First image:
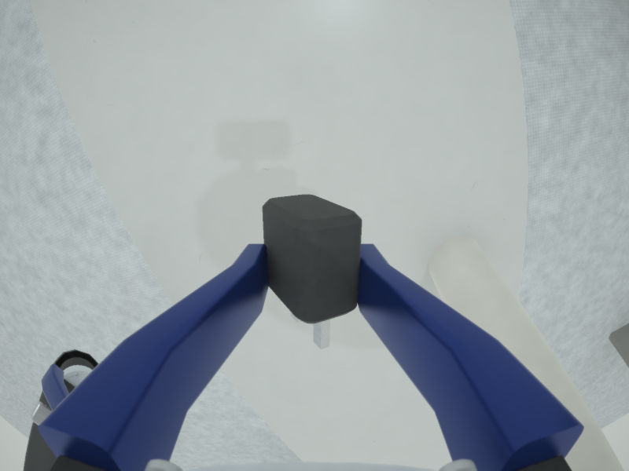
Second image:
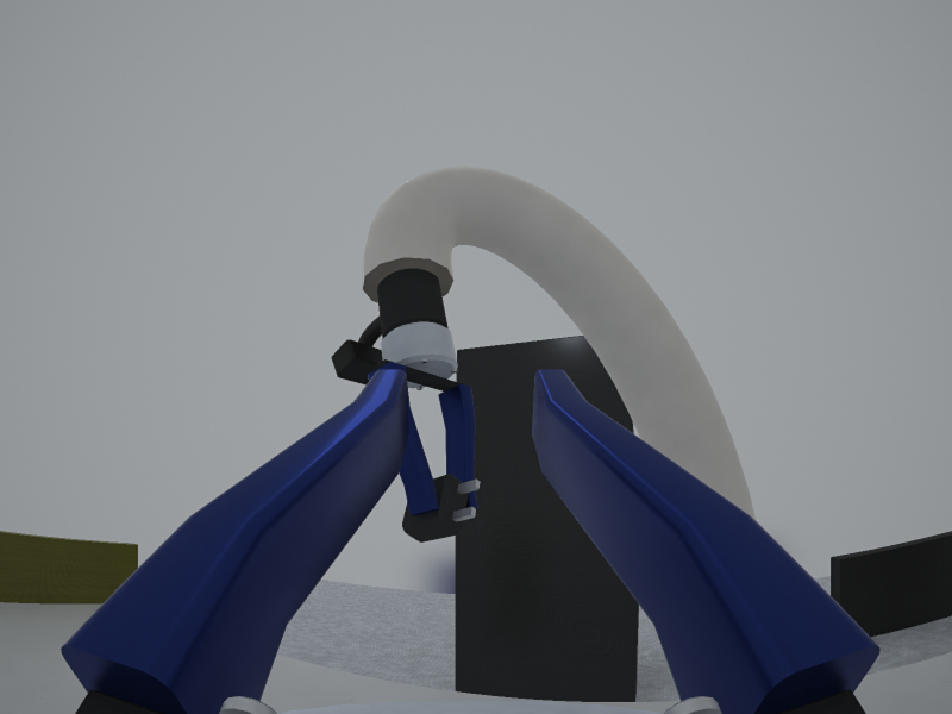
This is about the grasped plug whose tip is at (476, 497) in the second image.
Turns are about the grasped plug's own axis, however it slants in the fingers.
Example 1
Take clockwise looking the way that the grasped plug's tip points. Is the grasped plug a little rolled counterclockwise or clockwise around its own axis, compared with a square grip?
counterclockwise

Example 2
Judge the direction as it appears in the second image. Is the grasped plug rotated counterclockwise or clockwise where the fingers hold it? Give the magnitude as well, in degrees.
28 degrees clockwise
